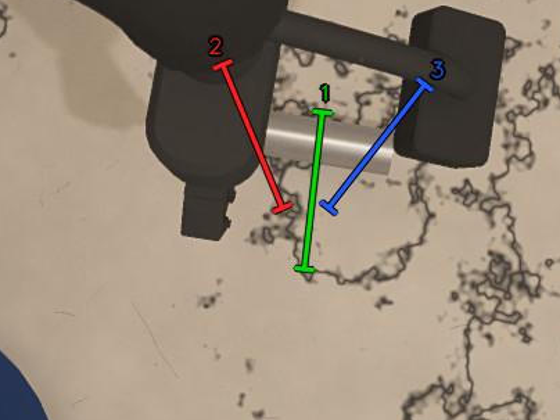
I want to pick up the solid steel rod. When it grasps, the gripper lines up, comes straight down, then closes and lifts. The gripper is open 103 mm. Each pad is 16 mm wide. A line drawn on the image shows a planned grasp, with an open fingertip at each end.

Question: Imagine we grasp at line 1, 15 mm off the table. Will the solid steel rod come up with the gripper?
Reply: Yes.
